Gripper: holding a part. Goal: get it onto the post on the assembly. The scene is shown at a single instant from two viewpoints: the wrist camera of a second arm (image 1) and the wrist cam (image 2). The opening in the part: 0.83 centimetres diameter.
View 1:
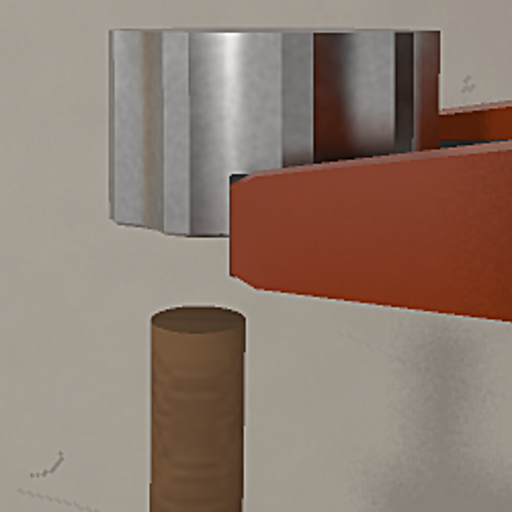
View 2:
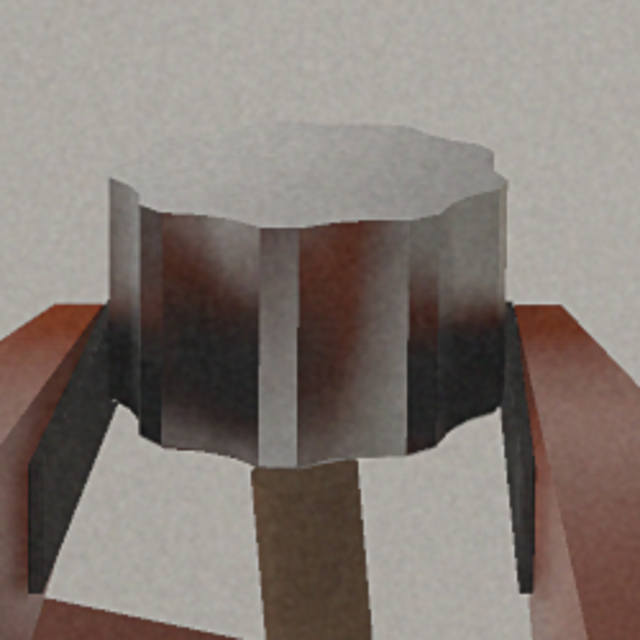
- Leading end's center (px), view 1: (274, 216)
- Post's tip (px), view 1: (198, 319)
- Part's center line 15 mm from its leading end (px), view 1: (274, 40)
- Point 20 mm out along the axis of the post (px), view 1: (200, 85)
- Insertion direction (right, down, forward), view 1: [-0.02, 0.99, 0.14]
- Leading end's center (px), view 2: (308, 388)
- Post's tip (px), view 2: (304, 468)
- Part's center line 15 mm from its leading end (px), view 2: (310, 180)
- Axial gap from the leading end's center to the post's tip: 8.6 mm
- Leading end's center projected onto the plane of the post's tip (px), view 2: (319, 505)
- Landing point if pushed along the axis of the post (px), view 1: (272, 314)
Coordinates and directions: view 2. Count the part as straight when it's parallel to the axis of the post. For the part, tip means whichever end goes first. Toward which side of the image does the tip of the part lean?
Left
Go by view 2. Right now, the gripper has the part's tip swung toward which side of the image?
Left
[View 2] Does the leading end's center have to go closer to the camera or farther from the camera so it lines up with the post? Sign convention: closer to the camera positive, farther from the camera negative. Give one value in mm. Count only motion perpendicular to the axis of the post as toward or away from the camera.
-6.5
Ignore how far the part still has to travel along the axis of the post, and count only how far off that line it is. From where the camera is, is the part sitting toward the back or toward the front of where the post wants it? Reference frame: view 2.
front
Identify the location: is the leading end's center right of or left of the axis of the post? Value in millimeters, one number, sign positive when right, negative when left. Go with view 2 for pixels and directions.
0.8
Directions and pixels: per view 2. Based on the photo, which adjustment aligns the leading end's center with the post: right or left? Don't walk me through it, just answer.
Left
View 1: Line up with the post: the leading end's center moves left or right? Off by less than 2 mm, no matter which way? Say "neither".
Left
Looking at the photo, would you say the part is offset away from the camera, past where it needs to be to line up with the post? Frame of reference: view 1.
Yes
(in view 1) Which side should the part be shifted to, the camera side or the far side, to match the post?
The camera side, 1.5 mm.
